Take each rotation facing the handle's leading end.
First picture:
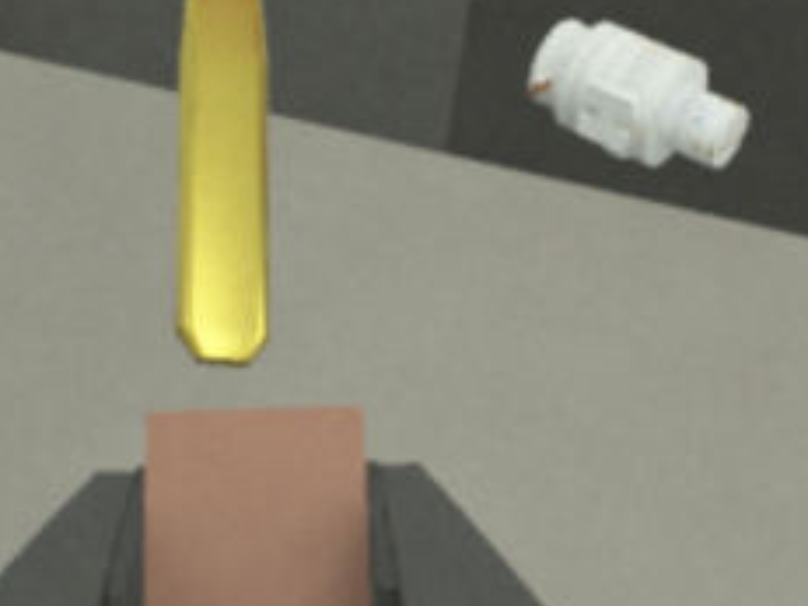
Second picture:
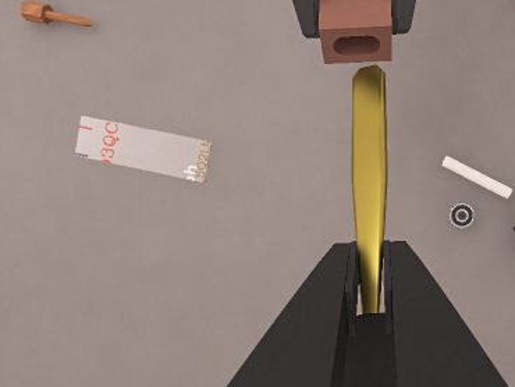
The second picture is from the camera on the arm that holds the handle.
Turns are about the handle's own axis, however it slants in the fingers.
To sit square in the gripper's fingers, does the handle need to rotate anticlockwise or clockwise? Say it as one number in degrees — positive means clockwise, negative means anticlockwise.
-17
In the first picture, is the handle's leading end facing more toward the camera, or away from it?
toward
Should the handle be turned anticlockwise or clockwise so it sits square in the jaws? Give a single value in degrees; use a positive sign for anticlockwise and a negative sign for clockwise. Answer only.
17
